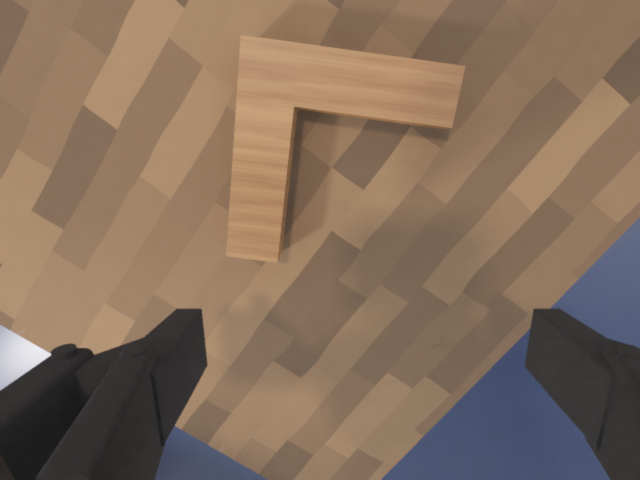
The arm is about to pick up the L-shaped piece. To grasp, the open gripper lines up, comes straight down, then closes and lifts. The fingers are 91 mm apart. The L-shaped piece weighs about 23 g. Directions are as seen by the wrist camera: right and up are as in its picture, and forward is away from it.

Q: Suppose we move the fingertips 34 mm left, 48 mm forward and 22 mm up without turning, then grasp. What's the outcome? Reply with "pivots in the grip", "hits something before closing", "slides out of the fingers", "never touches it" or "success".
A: success
